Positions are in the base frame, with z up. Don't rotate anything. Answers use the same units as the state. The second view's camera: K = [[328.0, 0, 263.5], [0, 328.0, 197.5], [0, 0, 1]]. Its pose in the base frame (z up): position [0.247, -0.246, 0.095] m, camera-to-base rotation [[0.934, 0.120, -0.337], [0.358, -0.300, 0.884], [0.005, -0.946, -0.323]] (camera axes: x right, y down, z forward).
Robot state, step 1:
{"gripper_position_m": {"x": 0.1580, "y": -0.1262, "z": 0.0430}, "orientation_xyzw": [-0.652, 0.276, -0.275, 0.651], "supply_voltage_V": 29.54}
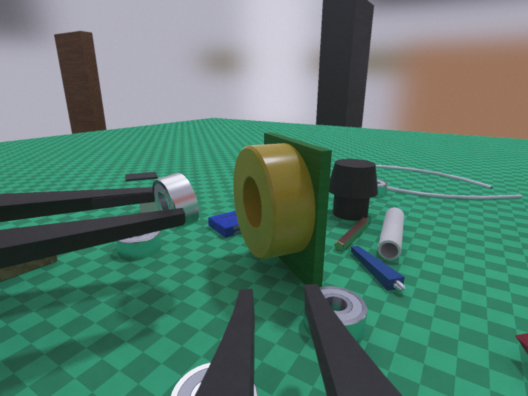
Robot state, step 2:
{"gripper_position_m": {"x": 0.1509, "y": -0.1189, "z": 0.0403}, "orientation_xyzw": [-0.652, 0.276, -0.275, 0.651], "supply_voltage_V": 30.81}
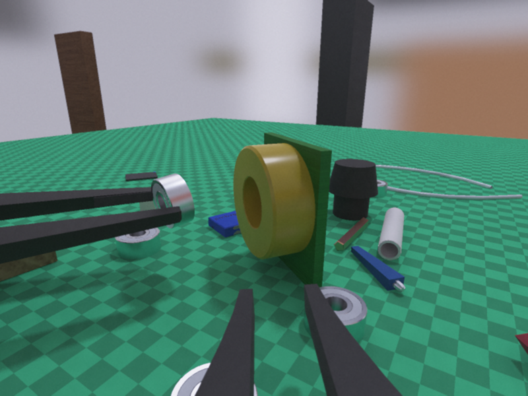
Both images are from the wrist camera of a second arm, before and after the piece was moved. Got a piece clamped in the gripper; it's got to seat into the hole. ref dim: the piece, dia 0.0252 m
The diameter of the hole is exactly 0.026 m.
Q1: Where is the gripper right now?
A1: {"x": 0.1509, "y": -0.1189, "z": 0.0403}
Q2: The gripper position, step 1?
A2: {"x": 0.1580, "y": -0.1262, "z": 0.0430}
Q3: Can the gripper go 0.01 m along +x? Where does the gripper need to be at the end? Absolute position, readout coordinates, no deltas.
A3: {"x": 0.1609, "y": -0.1189, "z": 0.0403}
